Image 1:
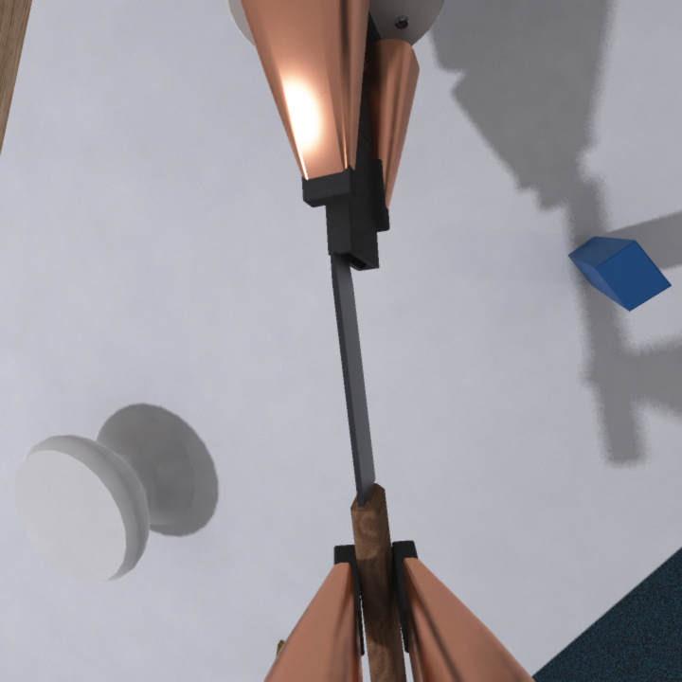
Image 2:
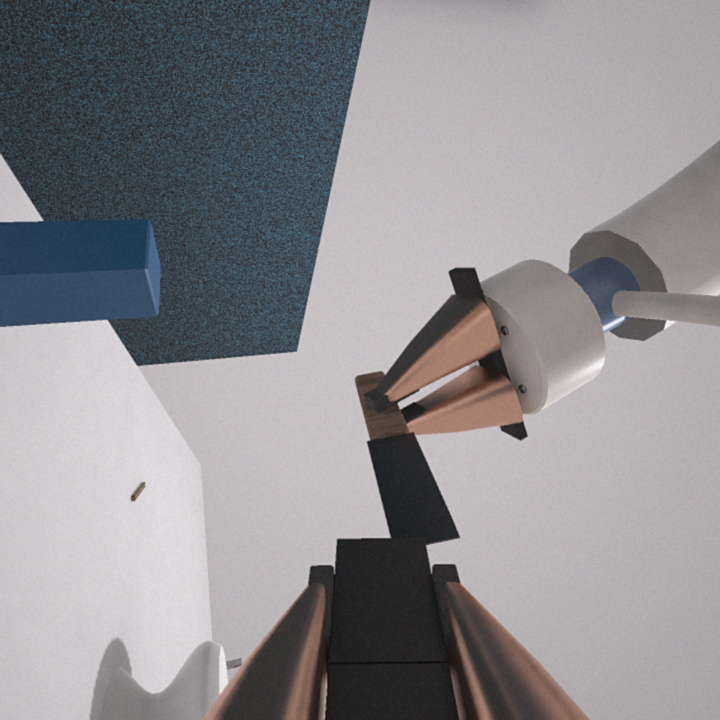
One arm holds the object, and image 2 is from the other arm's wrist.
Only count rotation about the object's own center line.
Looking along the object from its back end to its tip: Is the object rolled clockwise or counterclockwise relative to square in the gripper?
counterclockwise

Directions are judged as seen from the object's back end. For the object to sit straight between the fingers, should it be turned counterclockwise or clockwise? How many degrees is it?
12.4 degrees clockwise

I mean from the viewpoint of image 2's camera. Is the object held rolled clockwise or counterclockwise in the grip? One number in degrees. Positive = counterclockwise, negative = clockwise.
-12.4

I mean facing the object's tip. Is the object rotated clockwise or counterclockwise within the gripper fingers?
clockwise
